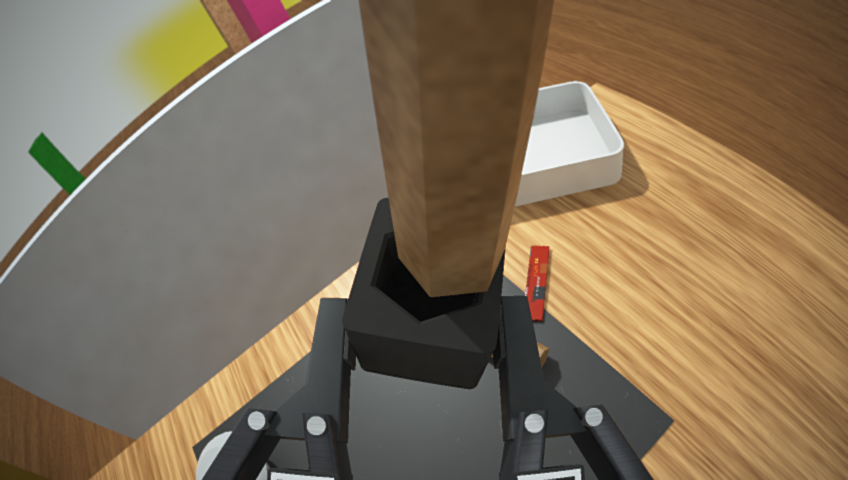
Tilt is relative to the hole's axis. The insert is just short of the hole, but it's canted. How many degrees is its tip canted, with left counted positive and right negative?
-2°
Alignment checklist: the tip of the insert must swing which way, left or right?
left
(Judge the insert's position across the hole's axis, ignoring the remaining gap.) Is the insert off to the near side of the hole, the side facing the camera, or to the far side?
far
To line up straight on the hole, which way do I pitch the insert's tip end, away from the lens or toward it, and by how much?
Toward the lens, 2°
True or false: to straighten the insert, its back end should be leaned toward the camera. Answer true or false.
false
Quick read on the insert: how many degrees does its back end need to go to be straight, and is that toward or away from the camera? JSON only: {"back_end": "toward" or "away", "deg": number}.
{"back_end": "away", "deg": 2}
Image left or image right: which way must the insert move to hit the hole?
Image left
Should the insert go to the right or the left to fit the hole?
It should go to the left.
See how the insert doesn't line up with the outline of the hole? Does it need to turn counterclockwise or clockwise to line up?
counterclockwise
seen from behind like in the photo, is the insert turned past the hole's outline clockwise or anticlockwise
clockwise
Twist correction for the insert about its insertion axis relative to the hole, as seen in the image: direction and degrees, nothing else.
counterclockwise 15°
